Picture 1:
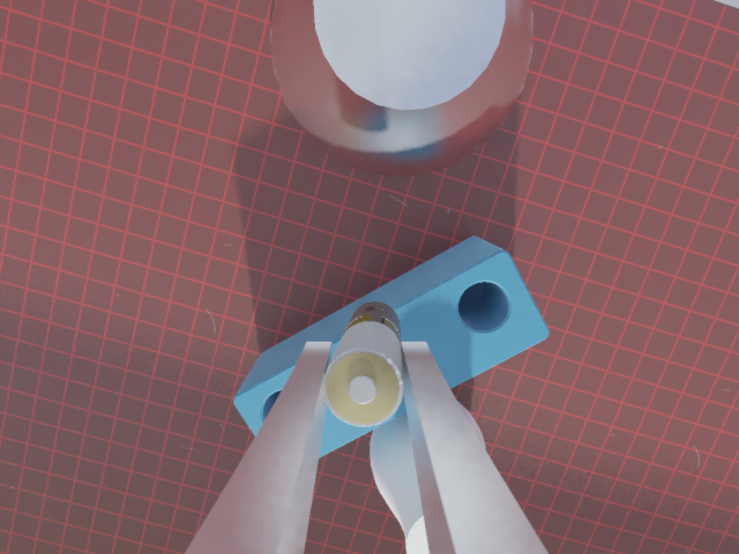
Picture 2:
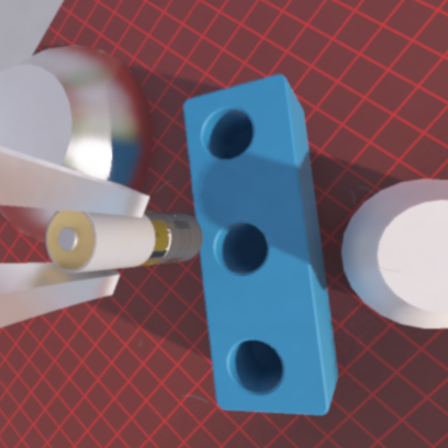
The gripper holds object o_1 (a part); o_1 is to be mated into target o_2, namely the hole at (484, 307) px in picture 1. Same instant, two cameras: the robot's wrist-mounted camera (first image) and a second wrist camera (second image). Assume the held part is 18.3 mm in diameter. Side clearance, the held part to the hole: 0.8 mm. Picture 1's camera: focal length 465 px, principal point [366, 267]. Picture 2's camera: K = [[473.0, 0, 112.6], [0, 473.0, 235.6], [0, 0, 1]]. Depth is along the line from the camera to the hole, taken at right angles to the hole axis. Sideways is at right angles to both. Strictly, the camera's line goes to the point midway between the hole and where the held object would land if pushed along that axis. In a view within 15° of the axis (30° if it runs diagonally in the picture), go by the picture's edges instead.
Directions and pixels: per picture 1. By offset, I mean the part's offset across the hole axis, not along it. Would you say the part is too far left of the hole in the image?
Yes
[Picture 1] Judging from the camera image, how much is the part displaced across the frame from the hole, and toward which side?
40.0 mm toward the left
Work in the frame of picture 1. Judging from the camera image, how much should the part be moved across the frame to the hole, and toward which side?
40.0 mm toward the right
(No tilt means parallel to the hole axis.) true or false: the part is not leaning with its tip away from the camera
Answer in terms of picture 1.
false
